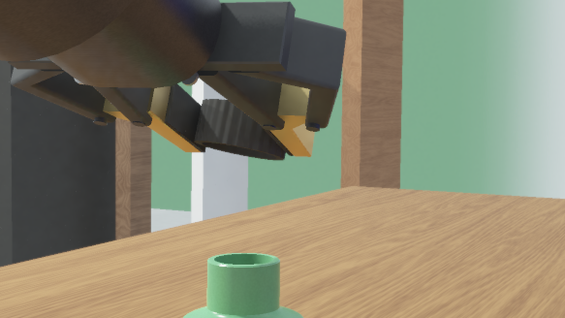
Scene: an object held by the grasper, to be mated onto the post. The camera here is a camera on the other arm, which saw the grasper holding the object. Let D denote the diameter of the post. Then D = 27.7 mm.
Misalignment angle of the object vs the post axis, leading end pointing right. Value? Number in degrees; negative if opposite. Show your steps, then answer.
Leading end at [239, 150]
10 mm back along its center line: [244, 124]
If it were straight, that would be at [239, 124]
The difference has a component of 5.0 px right
At about 2.69 px/mm, that's 5.0 / 2.69 = 1.9 mm
Its rear end leans asin(1.9 / 10) = 11° that way, so its leading end points left
Answer: -11
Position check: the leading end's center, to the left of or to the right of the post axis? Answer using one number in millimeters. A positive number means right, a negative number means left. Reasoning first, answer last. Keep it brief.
Leading end at [239, 150], post at [243, 259]
Gap along the axis ≈ 41.7 mm
Pushed straight on, it lands at [238, 261]
Its miss has a component of 5.5 px left
Scale that way ≈ 2.65 px/mm
Offset = 5.5 / 2.65 = 2.1 mm
Answer: -2.1
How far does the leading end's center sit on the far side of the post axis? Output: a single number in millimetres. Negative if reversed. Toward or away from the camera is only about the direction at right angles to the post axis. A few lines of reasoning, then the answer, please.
Leading end at [239, 150], post at [243, 259]
Gap along the axis ≈ 41.7 mm
Pushed straight on, it lands at [238, 261]
Its miss has a component of 2.4 px to the near side
Scale that way ≈ 0.49 px/mm
Offset = 2.4 / 0.49 = 4.9 mm
Answer: -4.9
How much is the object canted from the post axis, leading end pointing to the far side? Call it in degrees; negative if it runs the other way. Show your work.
If it were straight, the object would be seen about 86° from end-on
It's seen about 95° from end-on
Its rear end leans 95 - 86 = 9° to the far side, so its leading end points to the near side
Answer: -9
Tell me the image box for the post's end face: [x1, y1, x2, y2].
[209, 252, 278, 265]
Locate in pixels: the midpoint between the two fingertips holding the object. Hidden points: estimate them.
[249, 135]
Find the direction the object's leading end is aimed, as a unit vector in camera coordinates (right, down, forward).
[-0.19, 0.98, -0.11]
